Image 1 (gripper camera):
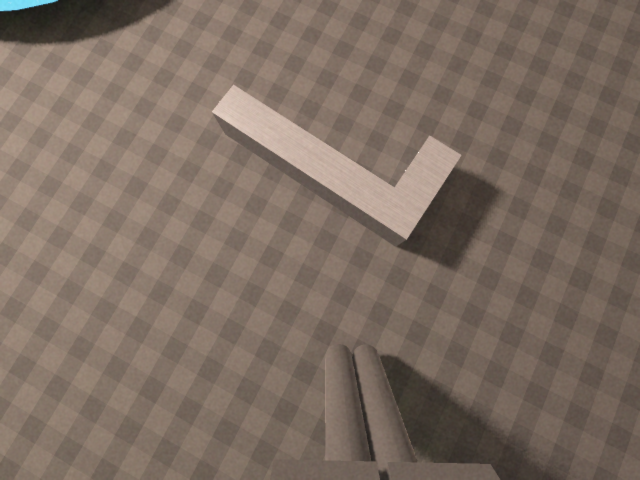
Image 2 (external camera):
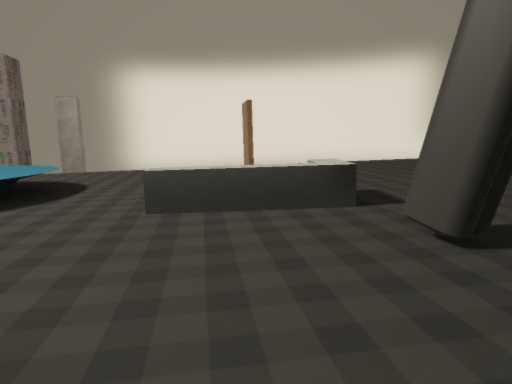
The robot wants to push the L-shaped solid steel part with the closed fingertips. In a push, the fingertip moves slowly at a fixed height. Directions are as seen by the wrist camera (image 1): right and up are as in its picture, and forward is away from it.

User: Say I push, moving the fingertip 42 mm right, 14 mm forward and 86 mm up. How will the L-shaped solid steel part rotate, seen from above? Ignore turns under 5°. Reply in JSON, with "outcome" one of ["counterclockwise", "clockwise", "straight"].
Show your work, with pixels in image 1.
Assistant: The push goes from [351, 366] to [441, 166].
In image 1, it goes mostly up.
The center of mass is at [339, 170]. Projected to the push's height, it's at [338, 174].
The push's line passes right of the center of mass.
Pushing up, right of the center of mass, turns it counterclockwise.
Answer: {"outcome": "counterclockwise"}

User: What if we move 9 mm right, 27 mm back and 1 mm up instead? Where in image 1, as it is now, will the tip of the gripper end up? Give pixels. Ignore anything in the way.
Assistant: [385, 393]

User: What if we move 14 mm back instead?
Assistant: [354, 380]
